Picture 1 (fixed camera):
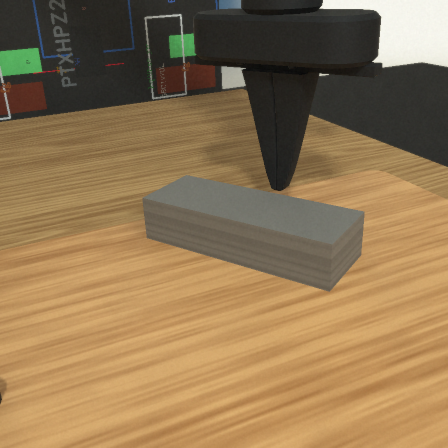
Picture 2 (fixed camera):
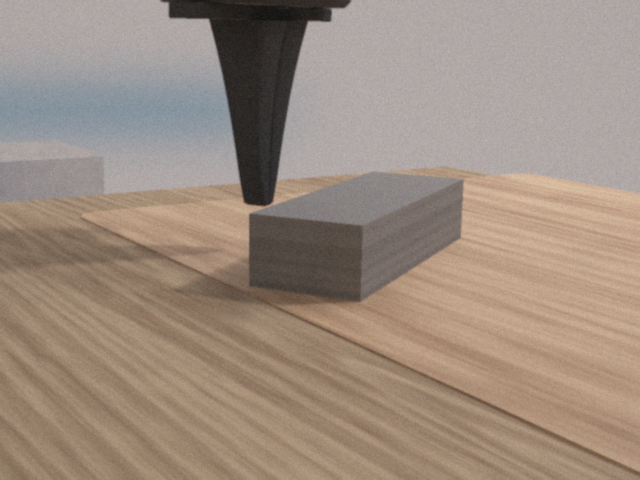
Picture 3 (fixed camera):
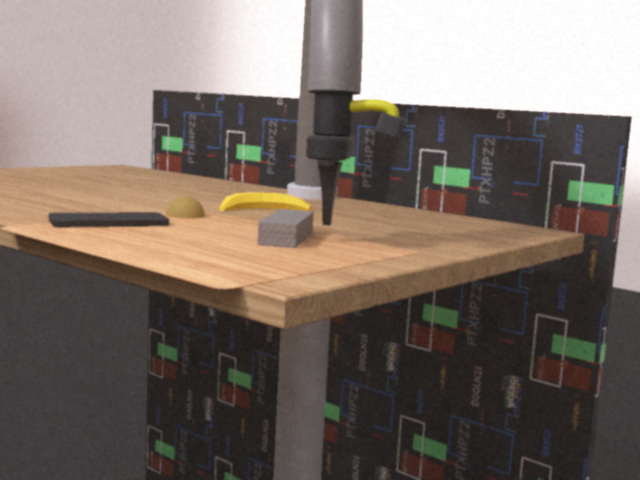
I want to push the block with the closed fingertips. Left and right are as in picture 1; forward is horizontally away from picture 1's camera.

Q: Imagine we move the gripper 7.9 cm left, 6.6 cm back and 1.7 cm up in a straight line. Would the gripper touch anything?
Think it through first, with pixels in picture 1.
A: Path of the gripper's tip: [280, 188] to [145, 210]
Height above the table: 2.0 cm to 3.6 cm
After 2.2 cm, a finger hits the block at [245, 187].
Answer: Yes.
